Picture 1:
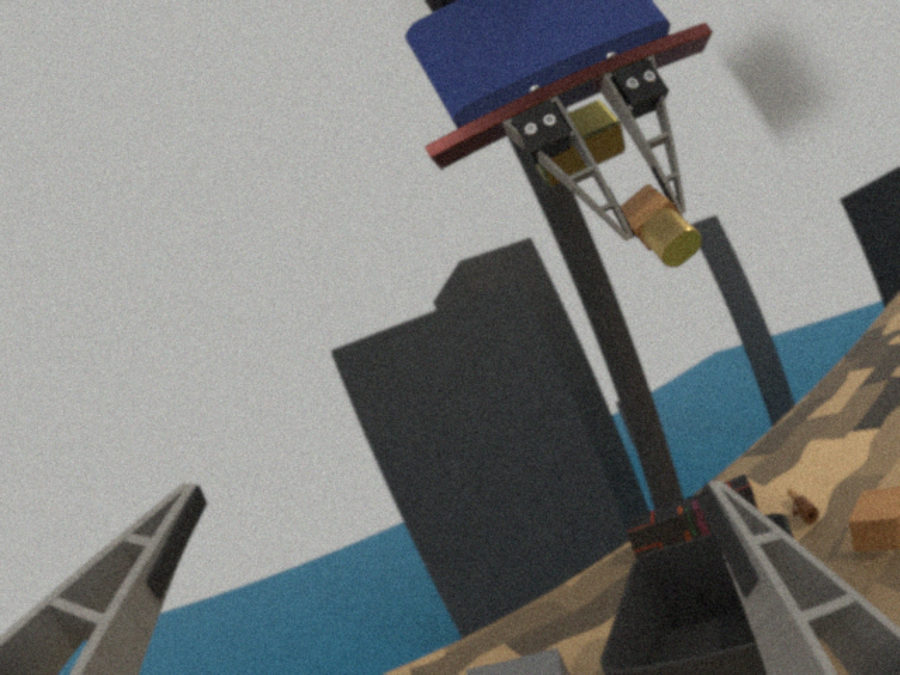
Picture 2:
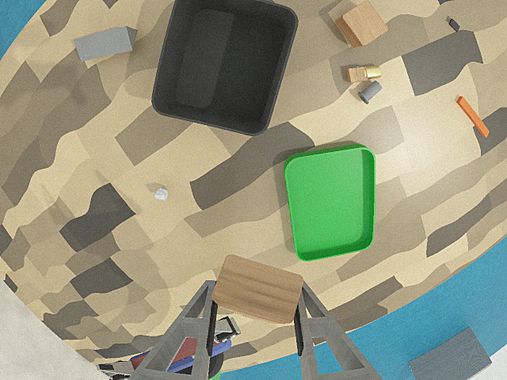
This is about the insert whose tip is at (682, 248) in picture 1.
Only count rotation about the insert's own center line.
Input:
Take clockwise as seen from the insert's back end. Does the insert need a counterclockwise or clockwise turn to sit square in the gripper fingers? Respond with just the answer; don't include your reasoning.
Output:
counterclockwise
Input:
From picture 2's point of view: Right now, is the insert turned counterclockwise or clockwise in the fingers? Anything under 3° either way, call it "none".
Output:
clockwise
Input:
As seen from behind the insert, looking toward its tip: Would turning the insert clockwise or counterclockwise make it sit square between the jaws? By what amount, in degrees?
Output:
17.5° counterclockwise
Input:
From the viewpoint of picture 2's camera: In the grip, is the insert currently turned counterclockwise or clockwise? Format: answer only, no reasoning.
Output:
clockwise
